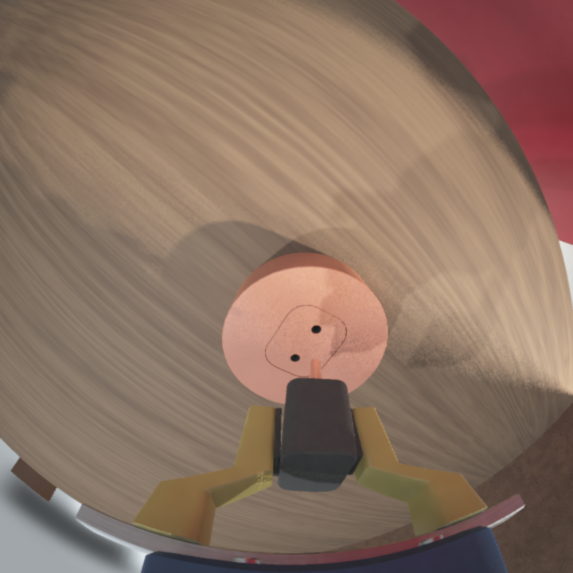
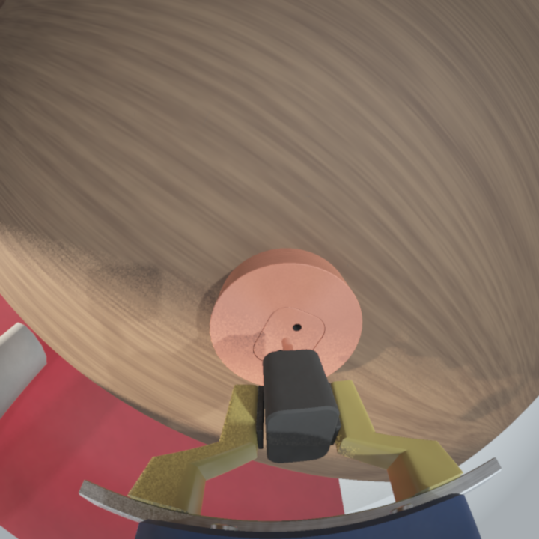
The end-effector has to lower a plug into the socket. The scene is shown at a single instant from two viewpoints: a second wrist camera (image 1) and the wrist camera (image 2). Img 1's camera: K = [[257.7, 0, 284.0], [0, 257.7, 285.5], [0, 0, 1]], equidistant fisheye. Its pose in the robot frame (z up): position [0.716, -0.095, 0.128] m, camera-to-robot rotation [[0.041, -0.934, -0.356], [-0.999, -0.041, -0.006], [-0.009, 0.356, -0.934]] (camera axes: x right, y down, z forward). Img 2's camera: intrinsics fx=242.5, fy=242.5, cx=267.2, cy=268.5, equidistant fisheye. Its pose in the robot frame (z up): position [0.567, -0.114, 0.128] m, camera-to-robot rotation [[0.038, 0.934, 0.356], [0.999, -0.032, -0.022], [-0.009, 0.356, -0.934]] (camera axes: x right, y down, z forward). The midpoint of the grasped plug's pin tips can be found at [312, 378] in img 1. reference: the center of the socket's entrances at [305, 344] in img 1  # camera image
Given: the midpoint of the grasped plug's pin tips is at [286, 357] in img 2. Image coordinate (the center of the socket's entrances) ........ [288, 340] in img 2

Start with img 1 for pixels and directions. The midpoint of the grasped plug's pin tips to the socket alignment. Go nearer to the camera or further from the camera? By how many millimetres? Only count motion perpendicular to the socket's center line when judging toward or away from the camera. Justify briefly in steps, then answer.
Img 1: tip at [312, 378], socket at [305, 344]
Img 2: tip at [286, 357], socket at [288, 340]
Let g be the gap along the axis, d the offset away from img 1's camera, and s the offset to the right in img 1
s ≈ 1.4 mm
In img 1 it looks 15.0 mm out along the axis: 0.56 g + 0.83 d - 0.01 s = 15.0
In img 2 it looks 7.8 mm out along the axis: 0.62 g - 0.78 d + 0.07 s = 7.8
Solving: g = 19.0 mm, d = 5.3 mm
=> 5.3 mm nearer

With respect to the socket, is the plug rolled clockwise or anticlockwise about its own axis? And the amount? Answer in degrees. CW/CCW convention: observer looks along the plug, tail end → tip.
26° anticlockwise

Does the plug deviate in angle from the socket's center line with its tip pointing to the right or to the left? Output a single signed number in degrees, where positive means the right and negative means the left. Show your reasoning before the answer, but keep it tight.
Tip at [312, 378]
30 mm back along its center line: [313, 437]
If it were straight, that would be at [319, 434]
The difference has a component of 5.8 px to the left
At about 2.94 px/mm, that's 5.8 / 2.94 = 2.0 mm
Its tail end leans asin(2.0 / 30) = 4° that way, so its tip points to the right
=> 4

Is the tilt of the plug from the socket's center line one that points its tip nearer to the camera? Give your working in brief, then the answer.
If it were straight, the plug would be seen about 42° from end-on
It's seen about 45° from end-on
Its tail end leans 45 - 42 = 3° further from the camera, so its tip points nearer to the camera
=> yes

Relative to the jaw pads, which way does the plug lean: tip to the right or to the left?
right
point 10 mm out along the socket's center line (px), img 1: [306, 356]
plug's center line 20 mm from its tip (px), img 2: [291, 388]
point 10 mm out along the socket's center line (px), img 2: [289, 352]
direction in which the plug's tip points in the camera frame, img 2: [-0.04, -0.29, 0.96]
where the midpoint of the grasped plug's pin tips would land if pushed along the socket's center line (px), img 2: [284, 333]
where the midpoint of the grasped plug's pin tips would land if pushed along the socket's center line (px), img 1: [309, 352]
